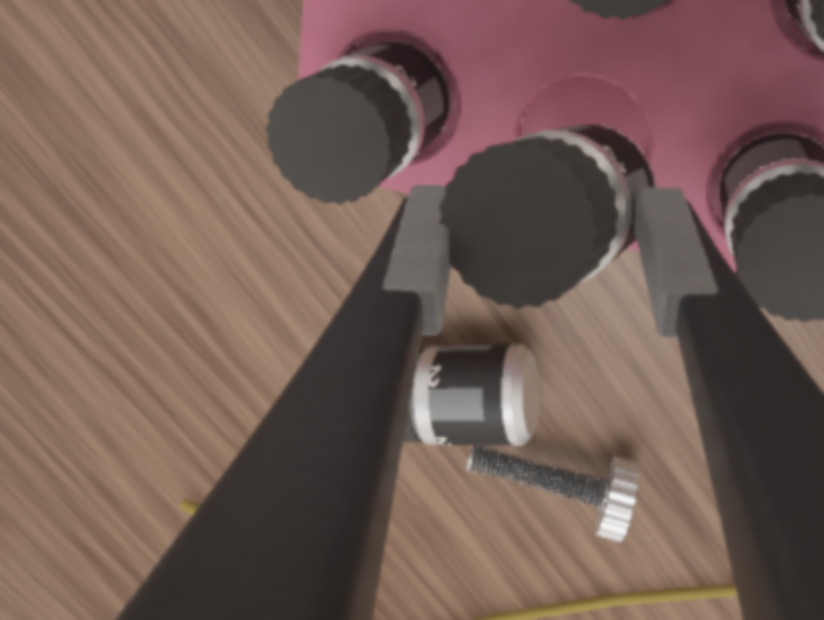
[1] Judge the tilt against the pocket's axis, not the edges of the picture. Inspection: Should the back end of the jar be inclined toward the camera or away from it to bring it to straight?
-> The back end should be inclined 7° away from the camera.

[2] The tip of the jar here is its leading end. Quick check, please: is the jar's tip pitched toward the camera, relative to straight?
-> No

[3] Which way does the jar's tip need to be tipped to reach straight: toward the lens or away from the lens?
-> Toward the lens, by 7°.

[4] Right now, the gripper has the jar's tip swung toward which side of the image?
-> Right

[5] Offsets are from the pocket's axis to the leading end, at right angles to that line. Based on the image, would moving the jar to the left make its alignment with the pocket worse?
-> No

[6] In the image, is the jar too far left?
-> No

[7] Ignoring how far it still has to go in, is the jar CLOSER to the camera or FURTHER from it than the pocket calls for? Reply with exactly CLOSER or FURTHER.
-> FURTHER
